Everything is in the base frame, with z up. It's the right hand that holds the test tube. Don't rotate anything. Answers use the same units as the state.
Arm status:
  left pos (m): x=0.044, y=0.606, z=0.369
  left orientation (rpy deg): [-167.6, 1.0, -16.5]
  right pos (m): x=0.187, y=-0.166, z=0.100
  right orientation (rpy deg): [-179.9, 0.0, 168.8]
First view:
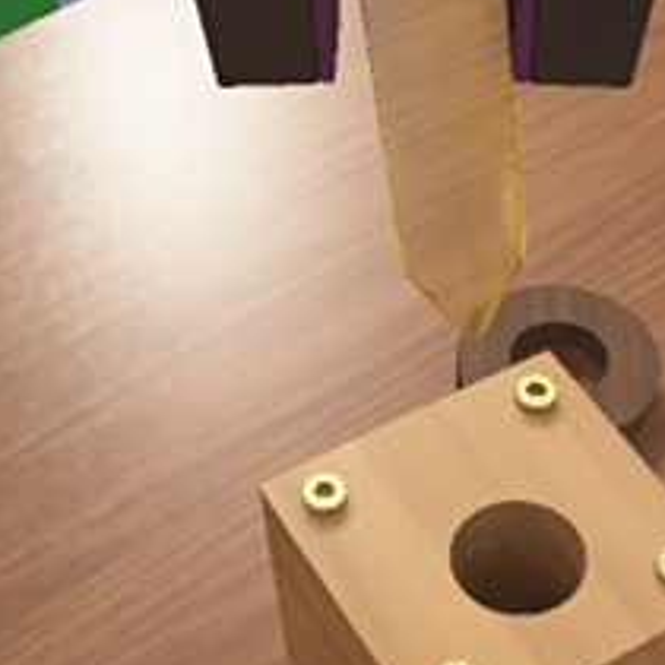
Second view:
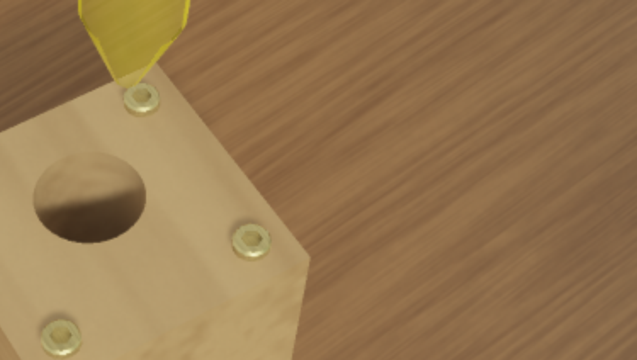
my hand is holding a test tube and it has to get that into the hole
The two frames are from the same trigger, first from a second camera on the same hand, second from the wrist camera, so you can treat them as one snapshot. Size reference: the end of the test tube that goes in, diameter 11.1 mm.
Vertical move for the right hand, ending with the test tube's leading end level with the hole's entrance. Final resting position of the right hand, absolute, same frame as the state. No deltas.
x=0.187, y=-0.166, z=0.071
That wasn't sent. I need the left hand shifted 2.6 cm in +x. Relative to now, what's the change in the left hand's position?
x=0.026, y=0.000, z=0.000
